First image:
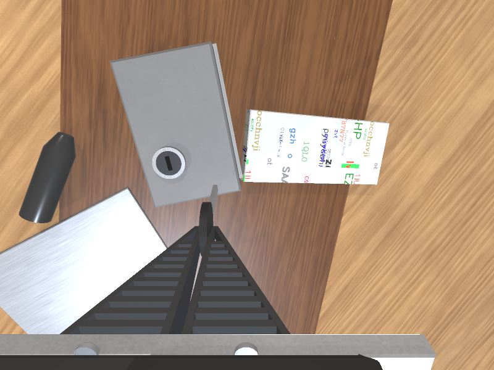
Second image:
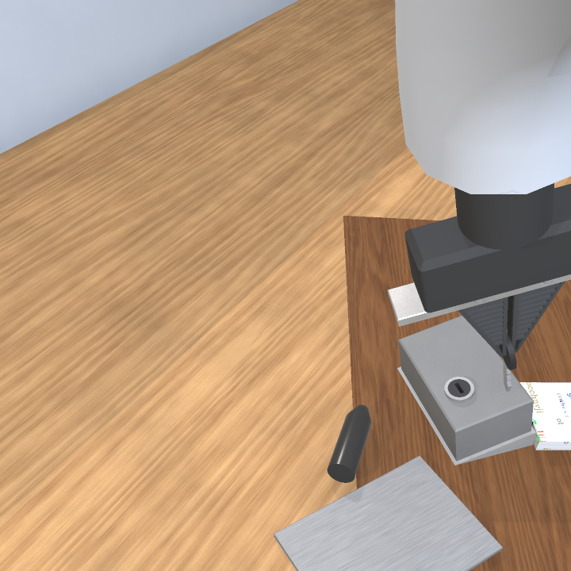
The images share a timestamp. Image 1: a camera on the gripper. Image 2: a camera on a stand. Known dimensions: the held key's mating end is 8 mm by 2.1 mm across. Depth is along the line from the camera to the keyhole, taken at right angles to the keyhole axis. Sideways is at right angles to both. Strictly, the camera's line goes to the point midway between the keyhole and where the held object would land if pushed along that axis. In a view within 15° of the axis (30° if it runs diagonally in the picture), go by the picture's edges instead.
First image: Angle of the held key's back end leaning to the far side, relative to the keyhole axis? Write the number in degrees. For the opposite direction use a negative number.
5

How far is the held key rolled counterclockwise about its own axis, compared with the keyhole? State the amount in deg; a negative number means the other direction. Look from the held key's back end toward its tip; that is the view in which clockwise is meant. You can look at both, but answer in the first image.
-10

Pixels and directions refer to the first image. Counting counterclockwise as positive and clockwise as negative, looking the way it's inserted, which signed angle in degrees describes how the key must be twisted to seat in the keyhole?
10°

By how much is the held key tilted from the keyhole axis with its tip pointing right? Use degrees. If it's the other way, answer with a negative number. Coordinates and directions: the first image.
2

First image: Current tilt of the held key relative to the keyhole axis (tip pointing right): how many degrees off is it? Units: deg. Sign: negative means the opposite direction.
2

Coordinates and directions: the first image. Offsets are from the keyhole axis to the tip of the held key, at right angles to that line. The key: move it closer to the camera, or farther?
Closer

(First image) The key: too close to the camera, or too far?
Too far

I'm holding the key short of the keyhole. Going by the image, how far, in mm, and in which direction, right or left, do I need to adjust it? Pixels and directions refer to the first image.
29 mm, left

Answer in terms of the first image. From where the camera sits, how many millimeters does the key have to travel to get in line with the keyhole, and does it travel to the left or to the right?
29 mm, to the left
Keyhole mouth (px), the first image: (168,163)
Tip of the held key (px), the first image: (215,189)
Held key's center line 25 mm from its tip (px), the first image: (211,209)
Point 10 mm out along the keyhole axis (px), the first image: (165,168)
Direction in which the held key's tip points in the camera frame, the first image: [0.00, -0.39, 0.92]
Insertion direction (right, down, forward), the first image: [-0.07, -0.32, 0.95]
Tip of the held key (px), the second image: (507,389)
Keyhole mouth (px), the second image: (459,388)
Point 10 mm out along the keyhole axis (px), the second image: (458,378)
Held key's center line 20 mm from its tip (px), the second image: (507,371)
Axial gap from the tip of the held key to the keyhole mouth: 6 mm
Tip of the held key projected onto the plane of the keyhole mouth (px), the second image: (507,396)
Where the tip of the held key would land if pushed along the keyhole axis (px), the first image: (216,185)
